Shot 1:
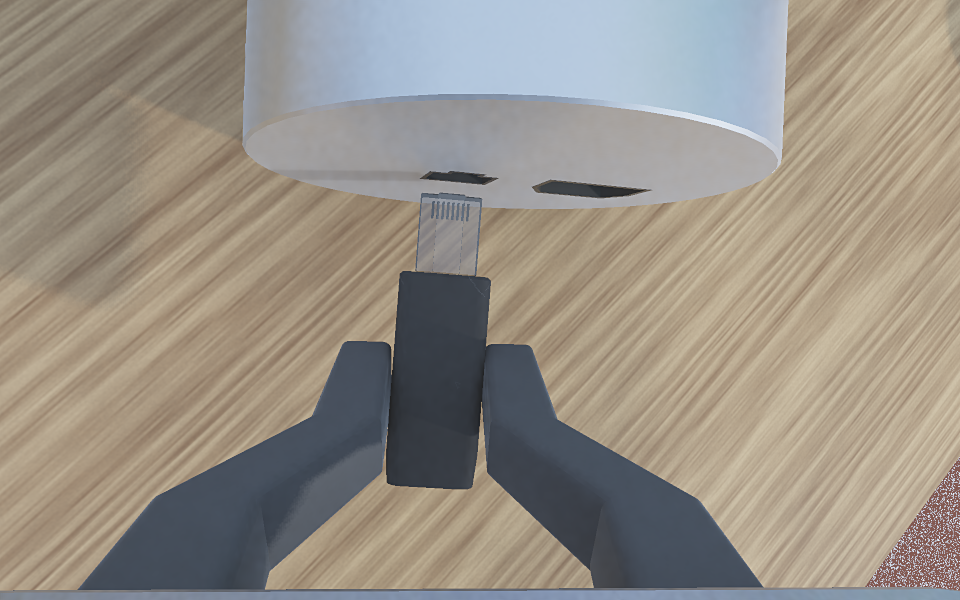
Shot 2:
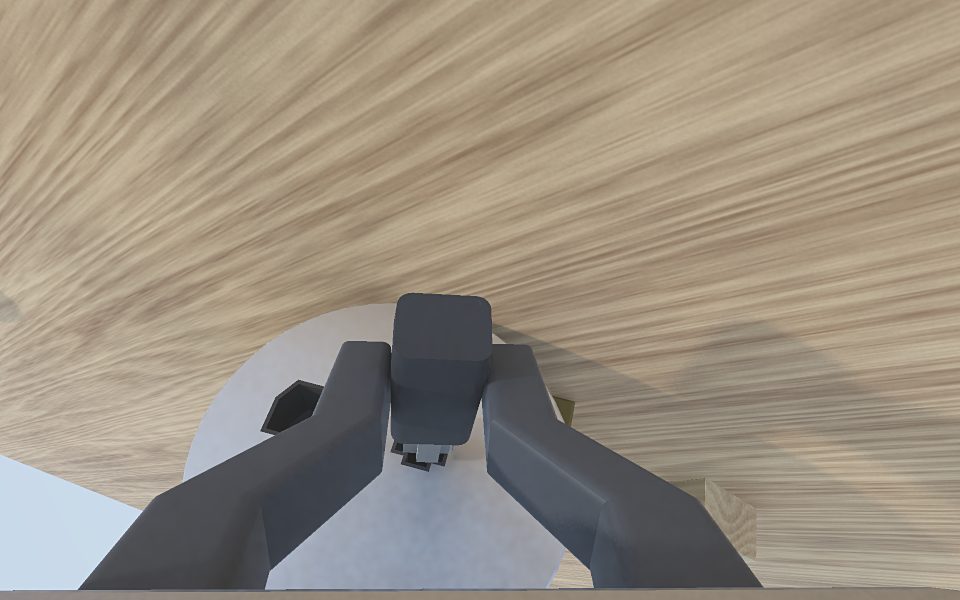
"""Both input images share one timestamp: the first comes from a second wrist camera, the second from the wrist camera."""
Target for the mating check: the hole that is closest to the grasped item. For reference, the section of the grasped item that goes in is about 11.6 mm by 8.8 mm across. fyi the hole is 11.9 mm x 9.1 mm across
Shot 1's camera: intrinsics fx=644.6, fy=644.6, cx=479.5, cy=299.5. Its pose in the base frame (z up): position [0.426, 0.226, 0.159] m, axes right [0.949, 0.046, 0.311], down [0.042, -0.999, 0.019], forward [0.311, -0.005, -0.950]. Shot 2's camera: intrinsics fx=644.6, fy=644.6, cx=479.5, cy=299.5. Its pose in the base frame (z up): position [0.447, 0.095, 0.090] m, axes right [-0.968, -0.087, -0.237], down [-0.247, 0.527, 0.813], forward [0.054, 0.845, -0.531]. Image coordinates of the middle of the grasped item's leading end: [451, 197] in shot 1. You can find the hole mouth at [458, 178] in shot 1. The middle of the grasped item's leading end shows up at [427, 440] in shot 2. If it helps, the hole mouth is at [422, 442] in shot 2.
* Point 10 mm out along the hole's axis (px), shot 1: [456, 229]
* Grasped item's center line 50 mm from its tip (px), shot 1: [431, 453]
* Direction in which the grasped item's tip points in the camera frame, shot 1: [0.08, -1.00, -0.01]
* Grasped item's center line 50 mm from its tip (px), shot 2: [442, 339]
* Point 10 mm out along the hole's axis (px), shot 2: [422, 428]
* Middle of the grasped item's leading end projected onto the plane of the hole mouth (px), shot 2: [427, 445]
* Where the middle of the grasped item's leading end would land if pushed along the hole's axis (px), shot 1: [452, 177]
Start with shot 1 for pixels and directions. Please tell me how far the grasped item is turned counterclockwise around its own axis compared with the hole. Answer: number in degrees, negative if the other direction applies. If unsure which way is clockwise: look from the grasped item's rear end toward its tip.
14
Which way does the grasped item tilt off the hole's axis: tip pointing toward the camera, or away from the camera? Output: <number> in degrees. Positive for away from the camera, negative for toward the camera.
0
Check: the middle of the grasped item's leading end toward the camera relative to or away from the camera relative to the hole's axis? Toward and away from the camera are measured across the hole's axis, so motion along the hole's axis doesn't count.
Toward
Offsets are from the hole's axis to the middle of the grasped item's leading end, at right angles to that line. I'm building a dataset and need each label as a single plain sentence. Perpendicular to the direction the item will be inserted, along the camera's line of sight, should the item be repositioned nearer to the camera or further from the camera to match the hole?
It should be repositioned further from the camera.
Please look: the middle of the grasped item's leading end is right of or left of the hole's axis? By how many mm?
Left, 1.3 mm
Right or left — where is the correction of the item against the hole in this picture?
Right
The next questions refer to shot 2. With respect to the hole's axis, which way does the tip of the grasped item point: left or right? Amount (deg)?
Left, 2 deg
